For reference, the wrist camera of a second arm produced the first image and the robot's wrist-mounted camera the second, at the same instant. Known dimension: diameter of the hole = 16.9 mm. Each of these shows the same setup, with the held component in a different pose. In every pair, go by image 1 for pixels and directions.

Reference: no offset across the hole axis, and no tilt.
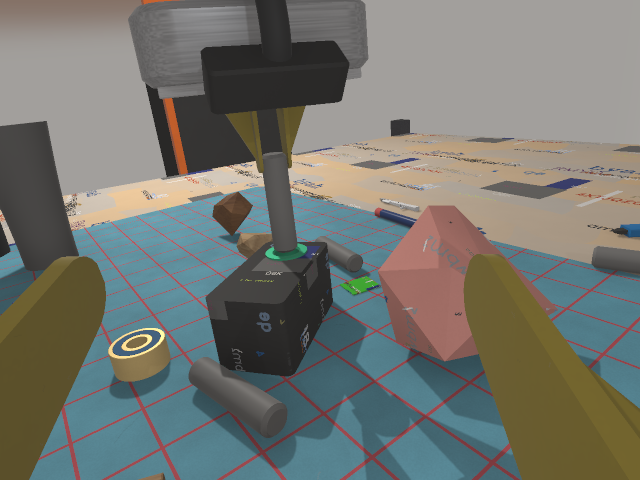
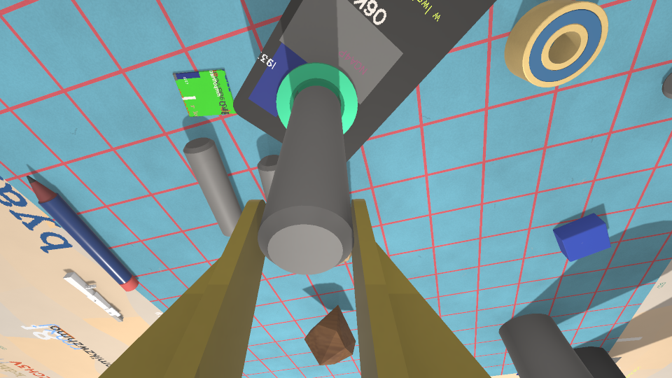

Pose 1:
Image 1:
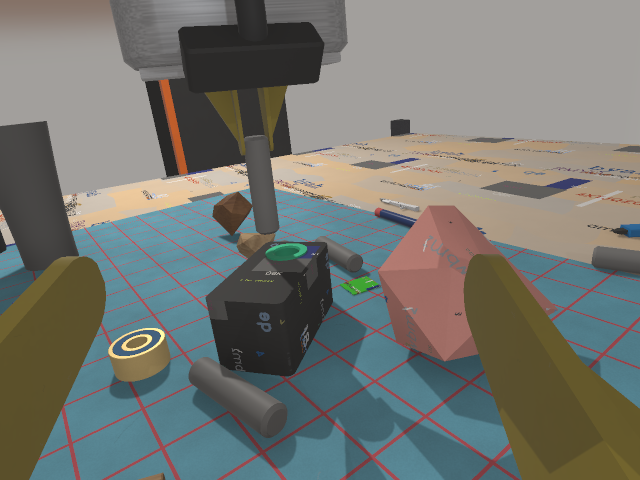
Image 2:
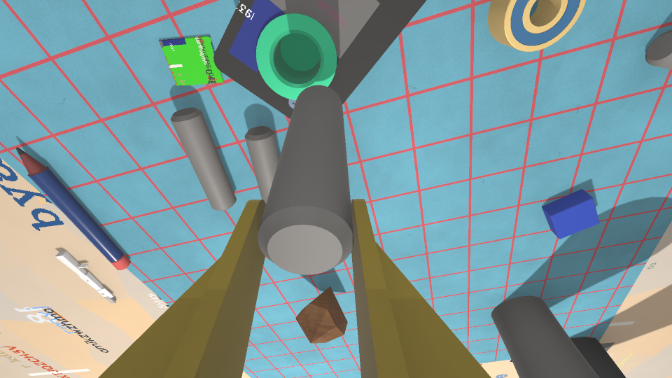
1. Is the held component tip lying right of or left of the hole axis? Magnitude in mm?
10.3 mm left
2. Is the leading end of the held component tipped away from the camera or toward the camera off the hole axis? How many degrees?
0°
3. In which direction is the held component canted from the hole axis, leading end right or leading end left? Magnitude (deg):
1° left

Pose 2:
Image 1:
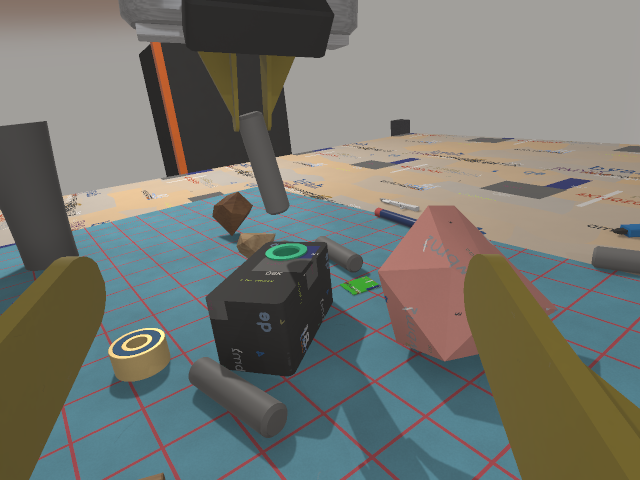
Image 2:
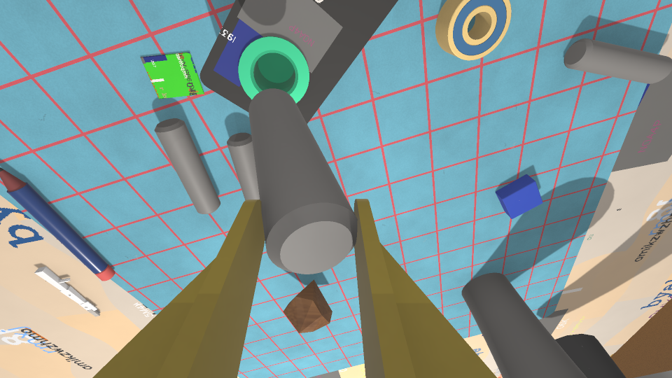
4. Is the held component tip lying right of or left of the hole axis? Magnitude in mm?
1.2 mm left
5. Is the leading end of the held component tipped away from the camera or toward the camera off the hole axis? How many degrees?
2° away
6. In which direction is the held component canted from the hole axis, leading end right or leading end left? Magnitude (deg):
9° right
